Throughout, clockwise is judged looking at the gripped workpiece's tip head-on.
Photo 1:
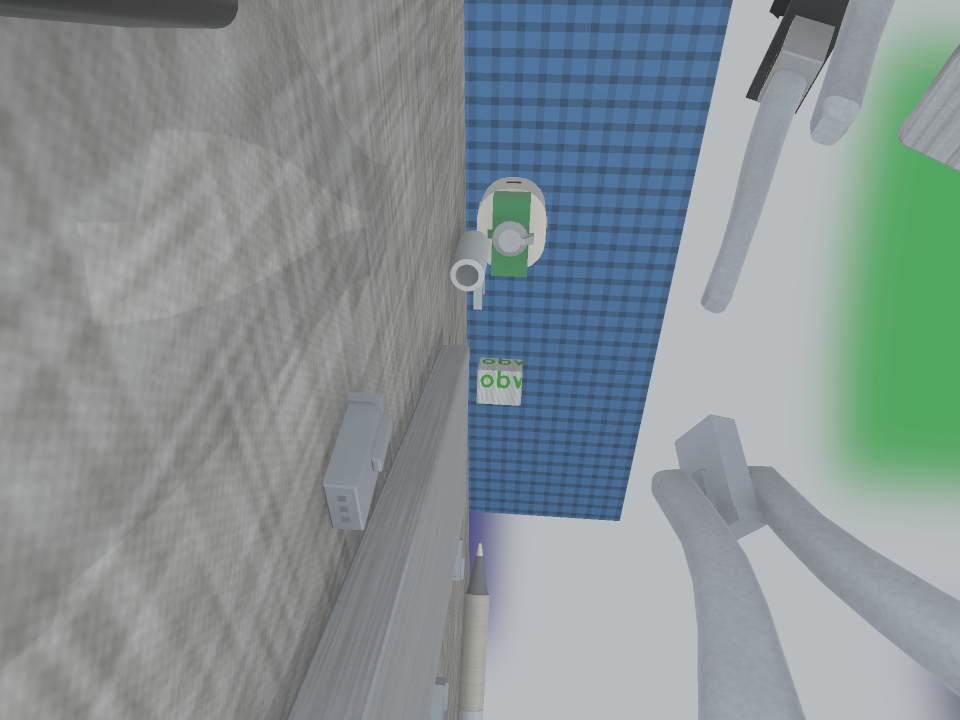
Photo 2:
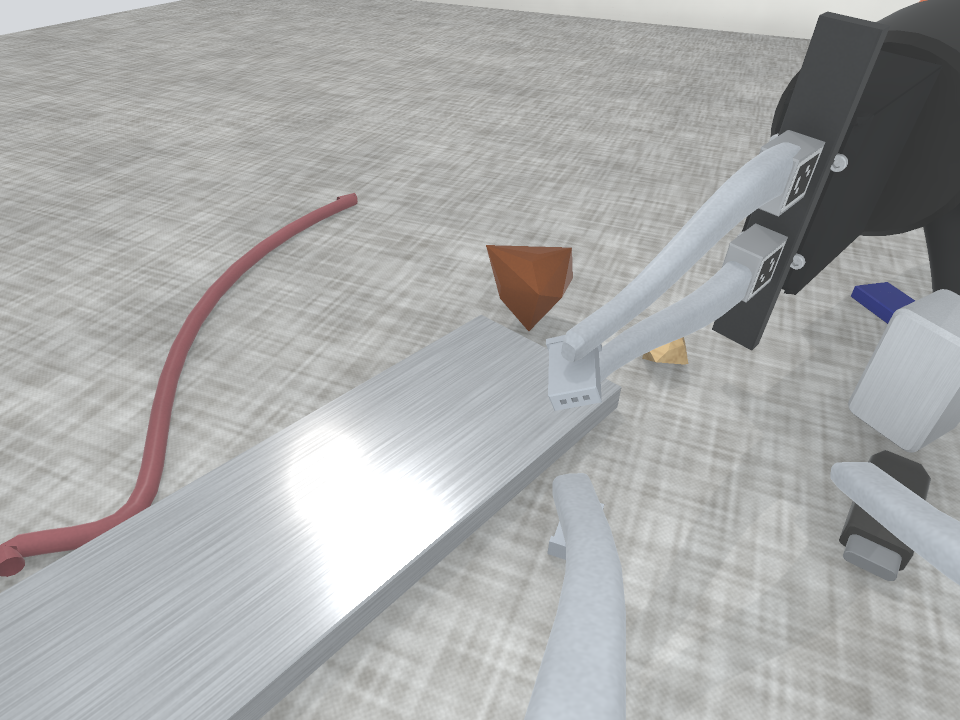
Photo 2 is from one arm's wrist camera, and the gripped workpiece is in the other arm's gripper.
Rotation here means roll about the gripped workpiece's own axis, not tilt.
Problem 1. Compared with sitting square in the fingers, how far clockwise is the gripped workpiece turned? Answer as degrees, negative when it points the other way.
-22
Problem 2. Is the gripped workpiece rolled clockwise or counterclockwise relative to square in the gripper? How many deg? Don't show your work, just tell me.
22 degrees counterclockwise
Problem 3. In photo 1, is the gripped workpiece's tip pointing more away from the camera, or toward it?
Away
